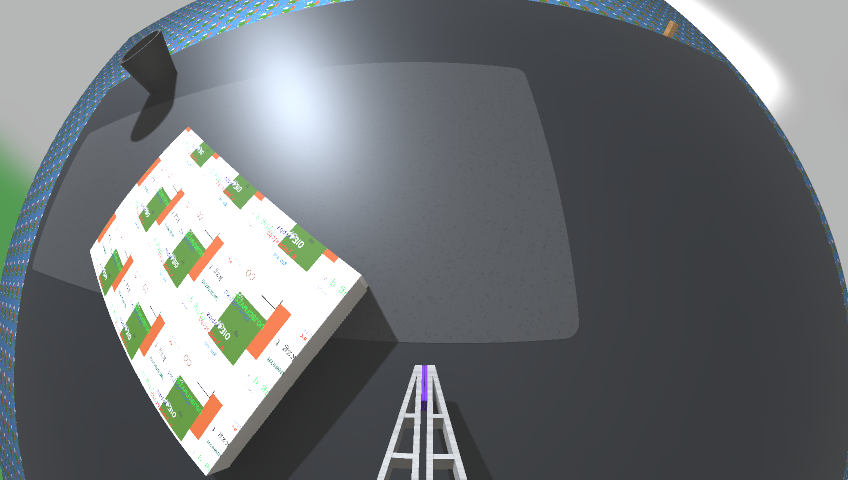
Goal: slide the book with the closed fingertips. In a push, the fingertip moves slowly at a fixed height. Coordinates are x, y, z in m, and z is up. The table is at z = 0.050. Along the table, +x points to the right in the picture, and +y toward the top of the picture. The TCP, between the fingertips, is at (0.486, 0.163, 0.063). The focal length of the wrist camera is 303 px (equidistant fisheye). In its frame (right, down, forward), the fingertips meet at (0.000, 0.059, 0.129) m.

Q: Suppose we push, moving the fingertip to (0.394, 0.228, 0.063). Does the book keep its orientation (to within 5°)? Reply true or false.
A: false

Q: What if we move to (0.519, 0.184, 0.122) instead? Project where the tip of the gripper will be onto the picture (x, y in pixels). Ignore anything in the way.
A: (538, 294)
